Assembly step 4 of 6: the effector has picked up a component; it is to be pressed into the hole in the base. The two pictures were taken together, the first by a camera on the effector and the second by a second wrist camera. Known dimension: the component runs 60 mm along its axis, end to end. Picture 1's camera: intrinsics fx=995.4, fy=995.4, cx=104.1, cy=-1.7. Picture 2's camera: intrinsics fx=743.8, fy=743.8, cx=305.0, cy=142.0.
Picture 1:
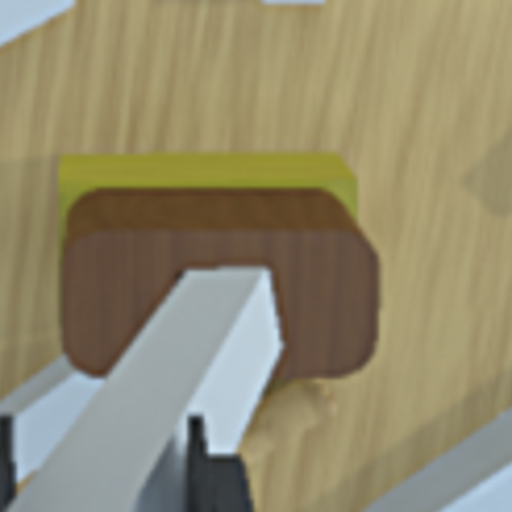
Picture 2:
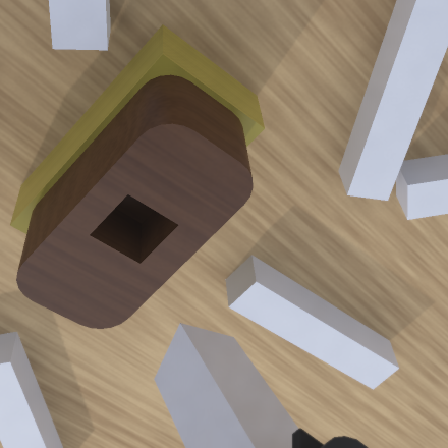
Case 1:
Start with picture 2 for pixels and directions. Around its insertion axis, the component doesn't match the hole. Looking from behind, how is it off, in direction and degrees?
Counter-clockwise by 11°
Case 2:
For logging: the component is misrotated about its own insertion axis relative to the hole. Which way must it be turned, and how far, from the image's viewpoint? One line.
clockwise 11 degrees
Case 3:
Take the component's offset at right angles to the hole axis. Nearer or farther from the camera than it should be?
farther
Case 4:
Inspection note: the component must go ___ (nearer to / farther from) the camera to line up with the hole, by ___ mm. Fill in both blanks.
Nearer to, 8.2 mm
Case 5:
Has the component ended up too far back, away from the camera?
Yes
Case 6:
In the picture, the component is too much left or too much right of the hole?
Too much right
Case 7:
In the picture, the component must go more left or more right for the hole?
More left
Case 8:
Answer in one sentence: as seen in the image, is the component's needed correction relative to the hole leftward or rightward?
Its needed correction is leftward.
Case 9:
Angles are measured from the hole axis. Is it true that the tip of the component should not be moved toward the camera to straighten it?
No
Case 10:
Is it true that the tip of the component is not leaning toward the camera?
Yes
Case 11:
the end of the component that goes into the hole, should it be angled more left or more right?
right
